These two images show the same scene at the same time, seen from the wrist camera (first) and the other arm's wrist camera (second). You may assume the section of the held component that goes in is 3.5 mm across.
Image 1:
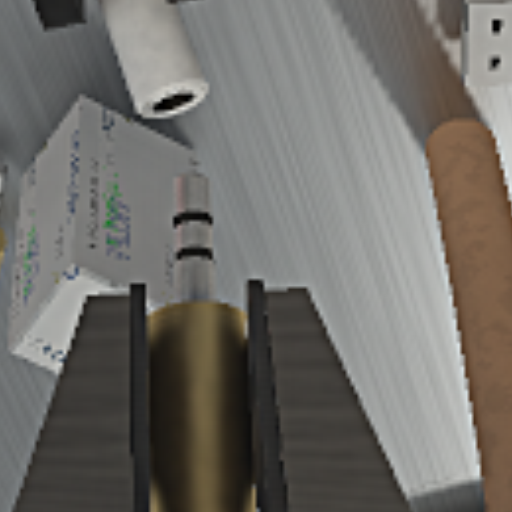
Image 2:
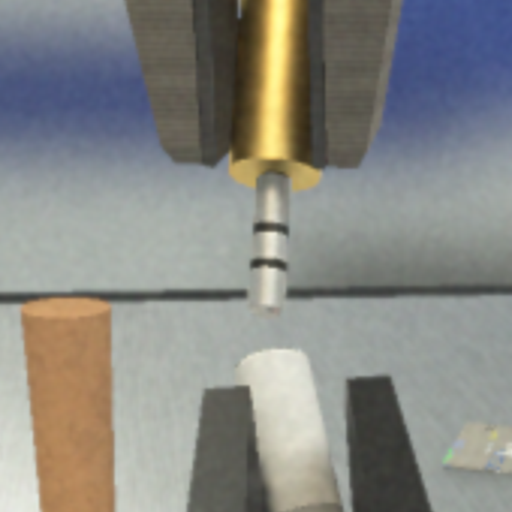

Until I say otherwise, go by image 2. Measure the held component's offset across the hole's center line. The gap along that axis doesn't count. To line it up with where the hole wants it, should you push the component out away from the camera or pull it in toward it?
Pull in
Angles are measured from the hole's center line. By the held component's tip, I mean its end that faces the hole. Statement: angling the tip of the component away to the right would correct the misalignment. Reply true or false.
true
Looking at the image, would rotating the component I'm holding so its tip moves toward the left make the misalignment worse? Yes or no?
Yes
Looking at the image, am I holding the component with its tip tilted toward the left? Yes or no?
Yes
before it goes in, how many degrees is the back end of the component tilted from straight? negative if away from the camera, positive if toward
+8°
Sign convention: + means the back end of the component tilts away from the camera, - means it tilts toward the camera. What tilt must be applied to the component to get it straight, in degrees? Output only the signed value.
+8
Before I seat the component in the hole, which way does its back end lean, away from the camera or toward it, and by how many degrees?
Toward the camera, by 8 degrees.
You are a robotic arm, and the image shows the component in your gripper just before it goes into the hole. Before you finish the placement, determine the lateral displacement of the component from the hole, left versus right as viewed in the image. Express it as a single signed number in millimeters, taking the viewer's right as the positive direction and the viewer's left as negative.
+0.6 mm
